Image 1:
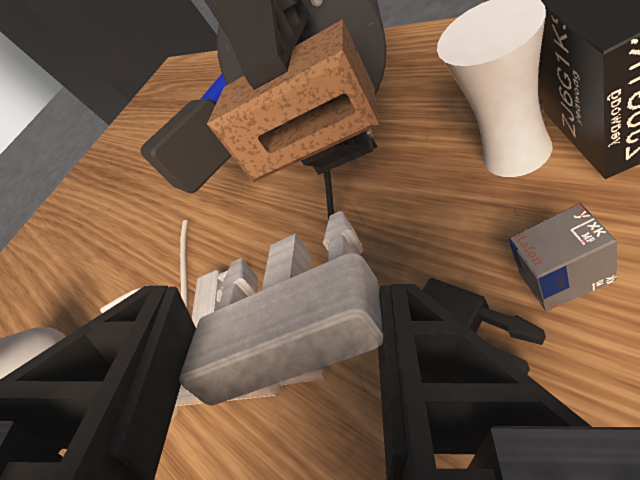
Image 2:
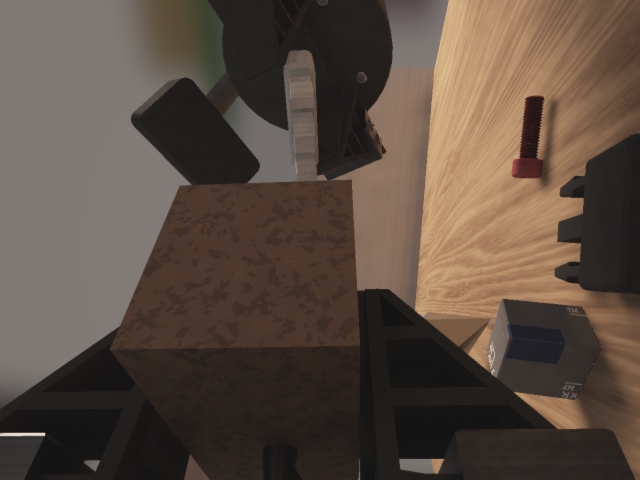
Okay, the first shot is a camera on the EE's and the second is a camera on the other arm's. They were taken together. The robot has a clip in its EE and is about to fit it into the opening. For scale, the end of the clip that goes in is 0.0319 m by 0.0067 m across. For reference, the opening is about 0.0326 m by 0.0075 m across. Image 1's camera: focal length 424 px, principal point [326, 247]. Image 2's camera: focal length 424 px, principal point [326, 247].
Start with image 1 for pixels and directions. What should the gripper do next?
Swing the clip's tail end 7° away from the viewer, pivoting on its leading end. Move the clip 1 mm away from the viewer. Then slide it straight in.
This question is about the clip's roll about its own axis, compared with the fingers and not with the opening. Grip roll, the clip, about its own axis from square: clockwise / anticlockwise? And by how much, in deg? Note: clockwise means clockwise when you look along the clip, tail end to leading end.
Anticlockwise, 28°
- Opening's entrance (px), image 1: [305, 125]
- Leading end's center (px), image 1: [291, 248]
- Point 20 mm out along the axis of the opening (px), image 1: [301, 159]
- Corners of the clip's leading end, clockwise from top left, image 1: [230, 263], [341, 210], [356, 233], [247, 282]
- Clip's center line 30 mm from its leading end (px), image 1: [276, 360]
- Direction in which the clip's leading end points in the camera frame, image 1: [0.02, -0.60, 0.80]
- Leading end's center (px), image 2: [305, 144]
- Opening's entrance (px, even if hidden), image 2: [293, 291]
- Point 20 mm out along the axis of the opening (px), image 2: [299, 225]
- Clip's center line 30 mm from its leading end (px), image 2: [300, 104]
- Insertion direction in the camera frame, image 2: [-0.01, 0.71, -0.71]
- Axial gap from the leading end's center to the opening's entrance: 57 mm
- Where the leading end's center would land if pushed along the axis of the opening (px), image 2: [291, 294]
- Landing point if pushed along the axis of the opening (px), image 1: [306, 122]
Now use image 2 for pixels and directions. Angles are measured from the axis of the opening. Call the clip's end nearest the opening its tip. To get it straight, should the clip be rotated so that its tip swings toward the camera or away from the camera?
Away from the camera
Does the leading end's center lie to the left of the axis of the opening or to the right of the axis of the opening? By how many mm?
0 mm
